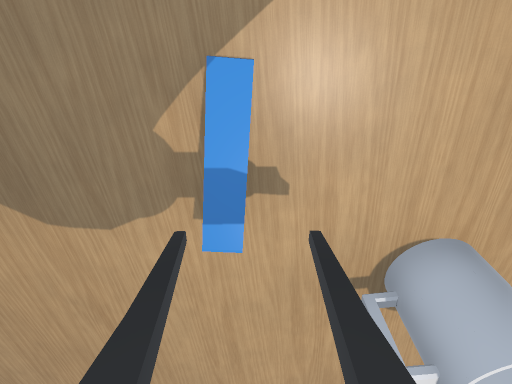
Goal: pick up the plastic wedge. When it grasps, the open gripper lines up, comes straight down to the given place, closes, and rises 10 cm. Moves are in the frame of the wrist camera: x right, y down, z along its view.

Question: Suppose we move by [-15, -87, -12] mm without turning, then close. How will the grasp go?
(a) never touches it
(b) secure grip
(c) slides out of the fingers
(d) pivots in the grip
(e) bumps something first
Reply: a

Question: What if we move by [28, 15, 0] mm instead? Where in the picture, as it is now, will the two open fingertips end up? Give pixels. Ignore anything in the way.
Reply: [233, 260] and [355, 259]

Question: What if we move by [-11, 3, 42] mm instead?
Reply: [185, 230] and [284, 230]

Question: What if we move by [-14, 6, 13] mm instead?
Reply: [168, 242] and [283, 242]

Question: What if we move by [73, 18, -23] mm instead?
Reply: [318, 278] and [458, 276]

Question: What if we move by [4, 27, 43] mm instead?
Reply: [205, 262] and [303, 262]
